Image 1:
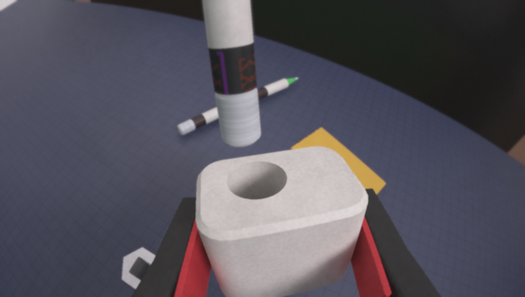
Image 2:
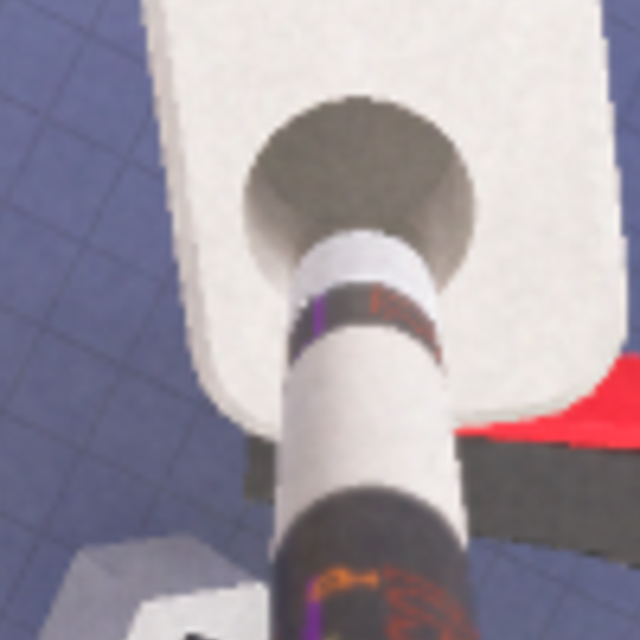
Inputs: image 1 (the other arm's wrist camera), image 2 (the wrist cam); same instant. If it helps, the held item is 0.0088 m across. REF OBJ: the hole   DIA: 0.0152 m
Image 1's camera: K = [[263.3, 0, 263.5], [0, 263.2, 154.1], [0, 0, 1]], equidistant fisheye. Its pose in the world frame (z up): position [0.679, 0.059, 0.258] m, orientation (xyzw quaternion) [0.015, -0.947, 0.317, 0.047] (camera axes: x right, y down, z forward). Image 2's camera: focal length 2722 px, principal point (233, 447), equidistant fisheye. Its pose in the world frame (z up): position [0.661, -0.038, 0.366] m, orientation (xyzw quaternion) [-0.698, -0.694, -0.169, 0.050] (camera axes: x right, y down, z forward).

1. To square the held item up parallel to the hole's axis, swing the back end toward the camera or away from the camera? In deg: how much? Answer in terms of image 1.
0°

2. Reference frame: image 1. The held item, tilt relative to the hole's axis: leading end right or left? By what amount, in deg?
0°
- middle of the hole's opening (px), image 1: (256, 178)
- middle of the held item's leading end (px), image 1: (241, 138)
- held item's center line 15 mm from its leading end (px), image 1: (234, 74)
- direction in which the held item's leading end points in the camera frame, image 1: [0.07, 0.83, 0.55]
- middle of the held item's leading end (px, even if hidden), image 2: (361, 297)
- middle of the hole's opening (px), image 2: (358, 212)
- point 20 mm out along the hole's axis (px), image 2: (362, 292)
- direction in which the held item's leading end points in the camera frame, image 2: [0.04, -0.32, 0.95]
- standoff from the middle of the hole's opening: 11.8 mm
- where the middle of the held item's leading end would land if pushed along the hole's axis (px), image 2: (358, 250)
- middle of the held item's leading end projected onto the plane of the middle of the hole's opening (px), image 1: (246, 179)

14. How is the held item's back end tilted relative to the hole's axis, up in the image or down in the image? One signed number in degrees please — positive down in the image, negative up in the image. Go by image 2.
0
